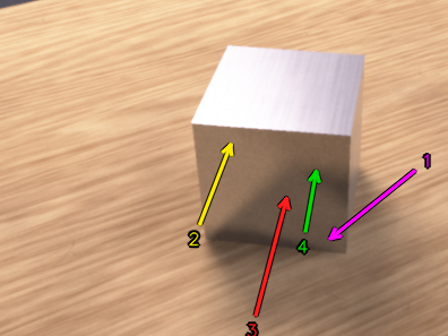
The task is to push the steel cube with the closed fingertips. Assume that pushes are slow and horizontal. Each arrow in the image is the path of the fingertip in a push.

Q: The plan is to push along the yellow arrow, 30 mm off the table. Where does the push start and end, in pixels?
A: From (199, 224) to (230, 144)

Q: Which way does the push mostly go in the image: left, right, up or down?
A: up

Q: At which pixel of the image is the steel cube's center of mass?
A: (285, 146)

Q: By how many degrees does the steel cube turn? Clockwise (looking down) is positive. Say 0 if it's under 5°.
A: 21
